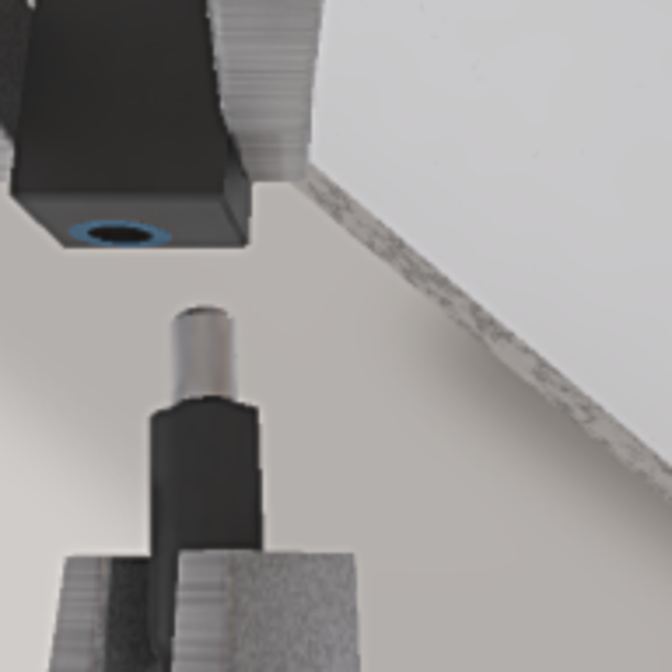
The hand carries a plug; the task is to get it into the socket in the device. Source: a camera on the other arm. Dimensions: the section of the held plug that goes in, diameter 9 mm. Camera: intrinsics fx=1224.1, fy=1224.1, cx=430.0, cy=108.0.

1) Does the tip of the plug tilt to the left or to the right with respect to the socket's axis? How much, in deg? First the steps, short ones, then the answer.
Tip at [202, 313]
20 mm back along its center line: [205, 460]
If it were straight, that would be at [192, 462]
The difference has a component of 12.5 px to the right
At about 7.68 px/mm, that's 12.5 / 7.68 = 1.6 mm
Its back end leans asin(1.6 / 20) = 5° that way, so its tip points to the left
So: Left, 5 degrees
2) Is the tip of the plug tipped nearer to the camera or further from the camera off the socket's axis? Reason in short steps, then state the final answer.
If it were straight, the plug would be seen about 78° from end-on
It's seen about 73° from end-on
Its back end leans 78 - 73 = 5° nearer to the camera, so its tip points further from the camera
So: Further
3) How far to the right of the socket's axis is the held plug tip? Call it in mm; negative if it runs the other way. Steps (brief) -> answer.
Tip at [202, 313], socket at [120, 234]
Gap along the axis ≈ 12.2 mm
Pushed straight in, it lands at [208, 228]
Its miss has a component of 87.4 px to the right
Scale that way ≈ 7.12 px/mm
Offset = 87.4 / 7.12 = 12.3 mm
So: 12.3
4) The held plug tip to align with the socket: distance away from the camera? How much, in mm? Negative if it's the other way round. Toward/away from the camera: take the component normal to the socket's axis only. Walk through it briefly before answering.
Tip at [202, 313], socket at [120, 234]
Gap along the axis ≈ 12.2 mm
Pushed straight in, it lands at [208, 228]
Its miss has a component of 10.9 px nearer to the camera
Scale that way ≈ 1.9 px/mm
Offset = 10.9 / 1.9 = 5.7 mm
So: 5.7
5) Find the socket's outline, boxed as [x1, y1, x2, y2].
[87, 225, 153, 243]
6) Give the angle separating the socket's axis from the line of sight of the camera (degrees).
75 degrees
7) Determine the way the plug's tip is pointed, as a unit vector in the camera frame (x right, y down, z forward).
[-0.10, -0.89, 0.44]
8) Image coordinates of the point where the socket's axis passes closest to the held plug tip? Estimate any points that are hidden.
[112, 318]
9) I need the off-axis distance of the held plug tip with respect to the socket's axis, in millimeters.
13.6 mm
